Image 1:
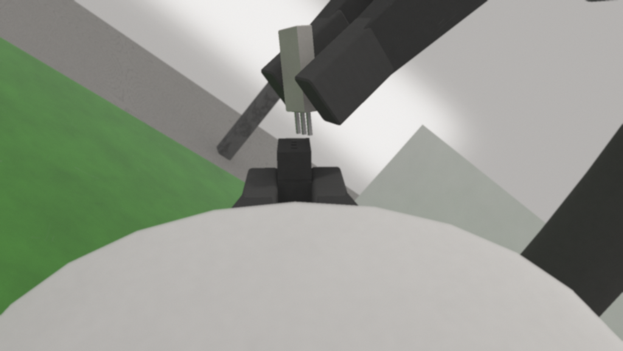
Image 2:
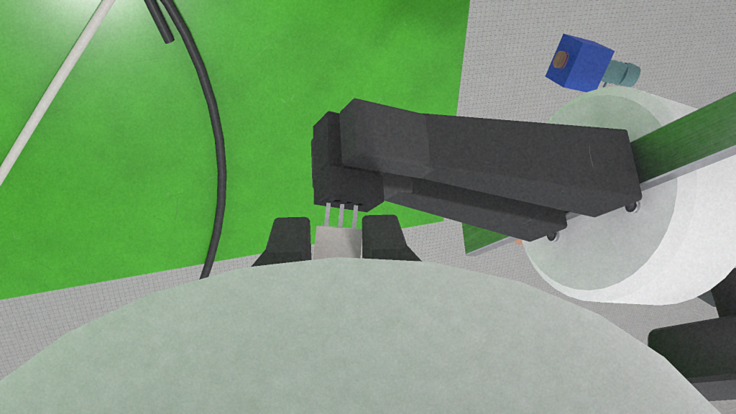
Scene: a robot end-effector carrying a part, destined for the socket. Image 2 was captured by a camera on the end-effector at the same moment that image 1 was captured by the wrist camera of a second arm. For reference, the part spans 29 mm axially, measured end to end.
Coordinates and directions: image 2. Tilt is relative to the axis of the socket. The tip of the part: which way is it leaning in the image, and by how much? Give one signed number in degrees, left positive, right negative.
-7°
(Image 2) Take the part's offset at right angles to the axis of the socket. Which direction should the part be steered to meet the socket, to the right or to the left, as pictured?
It should be steered to the right.
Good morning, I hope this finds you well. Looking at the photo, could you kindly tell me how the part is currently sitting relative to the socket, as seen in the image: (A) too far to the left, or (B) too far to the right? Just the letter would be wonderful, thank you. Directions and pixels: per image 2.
A
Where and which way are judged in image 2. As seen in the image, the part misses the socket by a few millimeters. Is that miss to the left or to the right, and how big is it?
To the left, 1.8 mm
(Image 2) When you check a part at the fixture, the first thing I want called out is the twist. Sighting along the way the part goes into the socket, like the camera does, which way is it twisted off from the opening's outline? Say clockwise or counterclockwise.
counterclockwise
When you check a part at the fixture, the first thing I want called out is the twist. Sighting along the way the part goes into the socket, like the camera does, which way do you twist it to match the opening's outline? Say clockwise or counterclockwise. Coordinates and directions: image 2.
clockwise
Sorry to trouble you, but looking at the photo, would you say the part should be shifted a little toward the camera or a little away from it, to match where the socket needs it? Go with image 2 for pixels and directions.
away
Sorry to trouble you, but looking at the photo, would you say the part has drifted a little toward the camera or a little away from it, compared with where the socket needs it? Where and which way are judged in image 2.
toward
